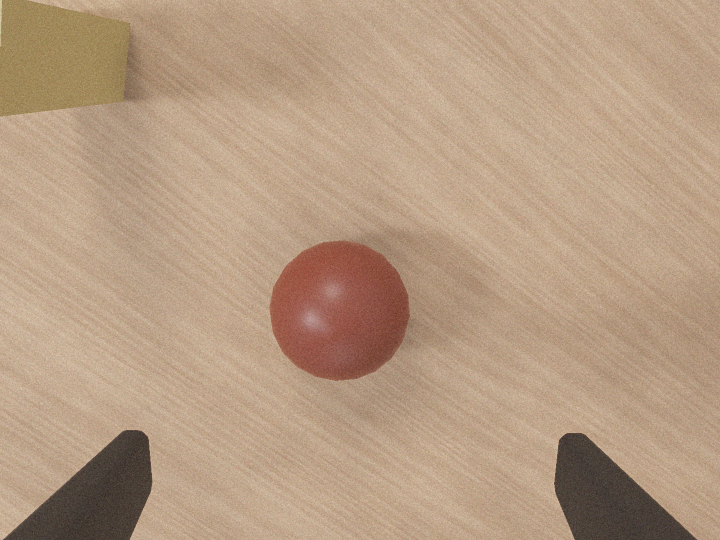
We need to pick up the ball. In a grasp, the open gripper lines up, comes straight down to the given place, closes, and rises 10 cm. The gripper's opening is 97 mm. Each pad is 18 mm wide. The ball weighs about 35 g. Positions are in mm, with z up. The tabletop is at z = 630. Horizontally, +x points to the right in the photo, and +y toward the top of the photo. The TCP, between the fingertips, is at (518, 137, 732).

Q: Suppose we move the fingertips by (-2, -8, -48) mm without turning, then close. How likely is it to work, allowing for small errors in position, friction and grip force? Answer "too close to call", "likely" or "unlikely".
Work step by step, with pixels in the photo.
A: Open fingertips: (192, 396) and (503, 398)
Their height above the table: 55 mm
Way in: clear.
Between the pads: nothing. They close 8 mm short of it.
Answer: unlikely
